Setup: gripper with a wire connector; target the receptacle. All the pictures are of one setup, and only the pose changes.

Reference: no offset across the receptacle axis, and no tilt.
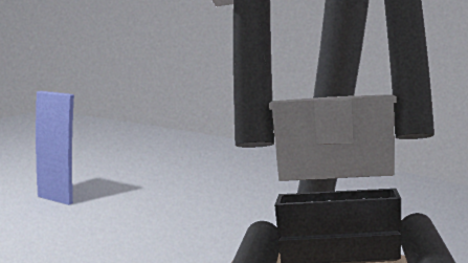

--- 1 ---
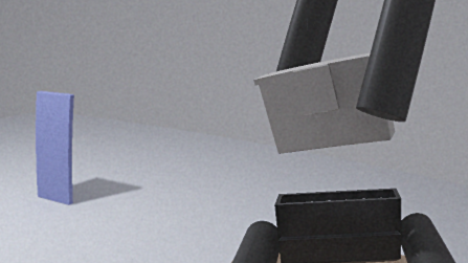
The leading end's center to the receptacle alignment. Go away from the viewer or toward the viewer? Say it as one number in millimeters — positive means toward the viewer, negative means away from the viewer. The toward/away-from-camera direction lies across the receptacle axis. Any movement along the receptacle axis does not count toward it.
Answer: -3

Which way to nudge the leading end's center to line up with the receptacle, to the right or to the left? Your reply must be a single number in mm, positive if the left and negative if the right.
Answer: 0
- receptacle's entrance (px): (337, 196)
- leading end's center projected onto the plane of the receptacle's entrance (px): (338, 199)

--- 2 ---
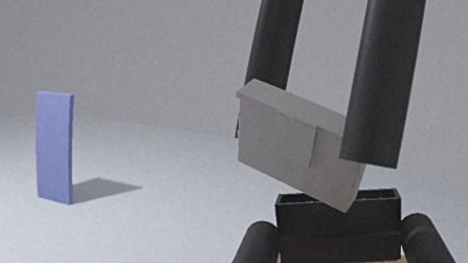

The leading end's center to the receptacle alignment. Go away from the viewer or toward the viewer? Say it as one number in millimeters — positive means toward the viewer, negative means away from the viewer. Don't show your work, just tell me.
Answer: -11

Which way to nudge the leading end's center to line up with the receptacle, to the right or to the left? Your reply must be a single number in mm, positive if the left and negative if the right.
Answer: -13
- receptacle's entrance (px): (337, 196)
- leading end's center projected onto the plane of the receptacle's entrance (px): (298, 209)
